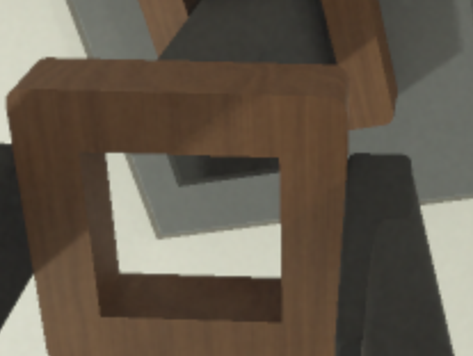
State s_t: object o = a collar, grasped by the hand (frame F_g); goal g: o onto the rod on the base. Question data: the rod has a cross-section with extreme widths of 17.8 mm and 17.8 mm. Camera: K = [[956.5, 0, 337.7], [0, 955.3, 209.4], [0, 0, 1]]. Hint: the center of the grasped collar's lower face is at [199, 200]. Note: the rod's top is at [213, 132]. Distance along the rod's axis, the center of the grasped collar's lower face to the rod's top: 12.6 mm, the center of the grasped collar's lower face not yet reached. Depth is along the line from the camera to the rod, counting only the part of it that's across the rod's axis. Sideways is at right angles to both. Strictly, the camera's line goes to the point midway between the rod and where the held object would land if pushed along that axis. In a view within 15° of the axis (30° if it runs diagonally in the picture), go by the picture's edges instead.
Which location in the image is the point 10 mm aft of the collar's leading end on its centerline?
[186, 237]

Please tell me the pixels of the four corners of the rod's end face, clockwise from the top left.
[152, 95], [246, 80], [272, 168], [182, 181]

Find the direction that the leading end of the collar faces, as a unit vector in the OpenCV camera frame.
[0.04, -0.48, 0.87]

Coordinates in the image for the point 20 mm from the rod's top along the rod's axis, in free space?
[175, 203]

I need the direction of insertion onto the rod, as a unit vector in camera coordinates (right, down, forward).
[0.13, -0.52, 0.84]

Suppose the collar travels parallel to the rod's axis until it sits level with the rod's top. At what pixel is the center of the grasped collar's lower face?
[221, 156]

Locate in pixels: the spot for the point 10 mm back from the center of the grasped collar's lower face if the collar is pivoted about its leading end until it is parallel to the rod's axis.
[179, 240]

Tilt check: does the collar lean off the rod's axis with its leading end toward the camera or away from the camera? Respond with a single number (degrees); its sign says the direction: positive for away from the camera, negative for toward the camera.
+5

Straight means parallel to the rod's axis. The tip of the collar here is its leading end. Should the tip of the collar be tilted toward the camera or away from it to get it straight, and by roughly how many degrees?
Toward the camera, 5°

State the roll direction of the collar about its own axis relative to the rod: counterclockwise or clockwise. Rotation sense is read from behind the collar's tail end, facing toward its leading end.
Clockwise

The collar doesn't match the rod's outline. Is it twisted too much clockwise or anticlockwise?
clockwise

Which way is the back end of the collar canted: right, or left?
It's canted right.

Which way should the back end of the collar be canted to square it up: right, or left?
It should be canted left.

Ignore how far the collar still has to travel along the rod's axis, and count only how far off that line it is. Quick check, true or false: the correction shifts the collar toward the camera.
True

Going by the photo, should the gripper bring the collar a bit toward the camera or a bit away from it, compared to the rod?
A bit toward the camera, 3 mm.

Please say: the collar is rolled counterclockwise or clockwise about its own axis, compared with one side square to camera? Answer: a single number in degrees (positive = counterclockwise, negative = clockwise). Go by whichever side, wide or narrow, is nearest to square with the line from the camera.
+20

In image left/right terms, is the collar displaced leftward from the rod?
No

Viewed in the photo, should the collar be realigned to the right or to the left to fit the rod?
Left
